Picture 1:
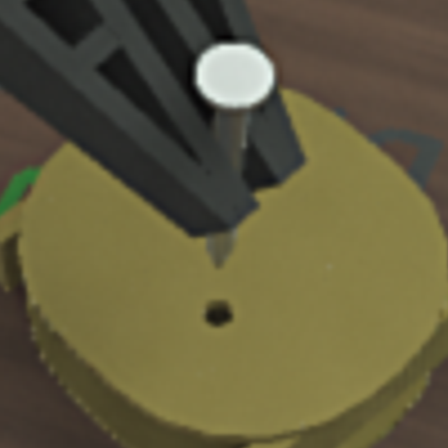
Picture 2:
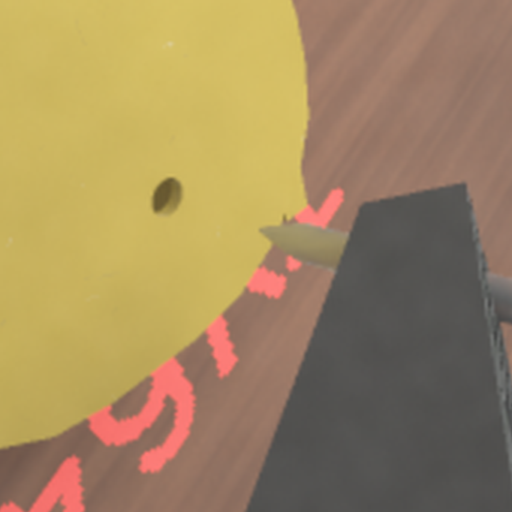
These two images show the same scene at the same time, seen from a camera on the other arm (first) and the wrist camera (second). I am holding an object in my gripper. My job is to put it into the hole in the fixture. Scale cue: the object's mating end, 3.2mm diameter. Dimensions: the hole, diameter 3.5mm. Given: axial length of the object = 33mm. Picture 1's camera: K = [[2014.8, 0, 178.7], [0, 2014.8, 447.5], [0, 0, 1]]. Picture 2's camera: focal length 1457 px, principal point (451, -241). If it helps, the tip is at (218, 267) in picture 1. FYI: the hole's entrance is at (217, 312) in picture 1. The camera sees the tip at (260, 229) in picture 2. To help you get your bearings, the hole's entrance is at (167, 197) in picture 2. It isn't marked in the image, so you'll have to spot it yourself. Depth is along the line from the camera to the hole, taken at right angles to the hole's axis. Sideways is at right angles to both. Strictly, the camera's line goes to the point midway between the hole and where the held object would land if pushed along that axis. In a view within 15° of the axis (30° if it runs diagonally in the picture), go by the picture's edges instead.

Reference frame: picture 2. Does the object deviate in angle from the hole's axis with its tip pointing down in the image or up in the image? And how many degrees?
Down, 3°
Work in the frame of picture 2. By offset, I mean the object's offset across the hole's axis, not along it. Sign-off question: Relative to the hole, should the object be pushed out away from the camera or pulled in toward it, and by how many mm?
In toward the camera, 1.4 mm
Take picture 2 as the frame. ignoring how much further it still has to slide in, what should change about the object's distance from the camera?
make it closer
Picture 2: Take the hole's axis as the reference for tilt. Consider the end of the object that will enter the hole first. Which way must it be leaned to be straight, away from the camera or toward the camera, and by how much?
Away from the camera, 3°
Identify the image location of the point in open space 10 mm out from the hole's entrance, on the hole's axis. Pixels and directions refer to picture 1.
(217, 261)
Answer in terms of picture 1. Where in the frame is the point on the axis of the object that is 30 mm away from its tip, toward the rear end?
(232, 96)
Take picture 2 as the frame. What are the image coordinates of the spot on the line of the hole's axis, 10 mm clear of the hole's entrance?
(242, 225)
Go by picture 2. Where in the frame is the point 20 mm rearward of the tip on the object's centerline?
(447, 283)
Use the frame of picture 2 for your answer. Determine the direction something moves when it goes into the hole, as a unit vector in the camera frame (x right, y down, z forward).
[-0.77, -0.04, 0.64]
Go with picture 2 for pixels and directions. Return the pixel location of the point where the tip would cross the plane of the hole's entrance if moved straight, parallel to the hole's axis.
(178, 199)
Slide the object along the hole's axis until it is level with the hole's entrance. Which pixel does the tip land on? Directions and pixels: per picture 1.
(219, 323)
